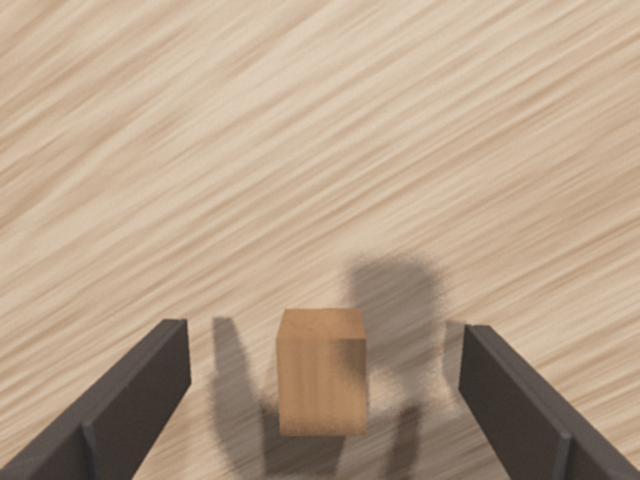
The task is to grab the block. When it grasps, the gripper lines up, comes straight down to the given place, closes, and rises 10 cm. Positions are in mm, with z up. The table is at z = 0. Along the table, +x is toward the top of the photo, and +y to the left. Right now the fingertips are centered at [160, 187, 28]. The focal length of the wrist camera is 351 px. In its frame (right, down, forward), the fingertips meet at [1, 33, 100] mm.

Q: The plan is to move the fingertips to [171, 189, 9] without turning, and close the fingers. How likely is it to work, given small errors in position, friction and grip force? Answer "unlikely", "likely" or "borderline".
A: borderline

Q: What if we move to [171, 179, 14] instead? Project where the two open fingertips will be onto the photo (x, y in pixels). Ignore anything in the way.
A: [227, 297] and [472, 302]

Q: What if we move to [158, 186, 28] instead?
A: [194, 357] and [463, 363]

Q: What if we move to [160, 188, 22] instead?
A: [192, 341] and [448, 346]
